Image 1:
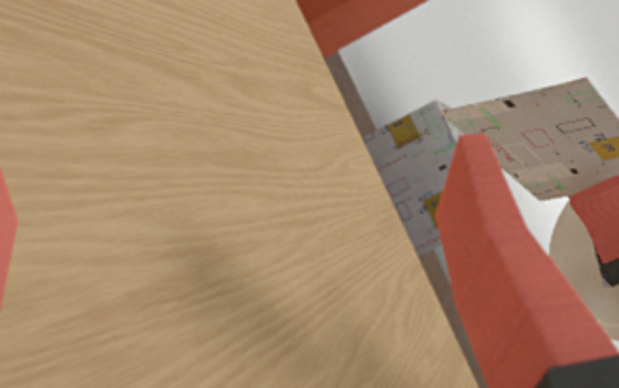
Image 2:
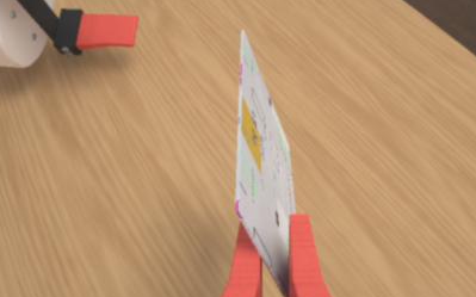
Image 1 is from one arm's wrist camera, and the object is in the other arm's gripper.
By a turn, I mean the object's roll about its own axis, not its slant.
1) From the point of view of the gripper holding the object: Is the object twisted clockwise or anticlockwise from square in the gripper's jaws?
anticlockwise

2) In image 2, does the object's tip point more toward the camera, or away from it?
away

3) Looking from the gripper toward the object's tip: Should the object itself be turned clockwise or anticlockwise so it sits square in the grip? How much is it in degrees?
17° clockwise

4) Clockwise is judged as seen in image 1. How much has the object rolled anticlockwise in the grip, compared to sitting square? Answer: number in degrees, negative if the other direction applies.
-17

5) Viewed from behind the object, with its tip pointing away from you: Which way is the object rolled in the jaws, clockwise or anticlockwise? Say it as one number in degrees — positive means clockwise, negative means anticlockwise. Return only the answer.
-17
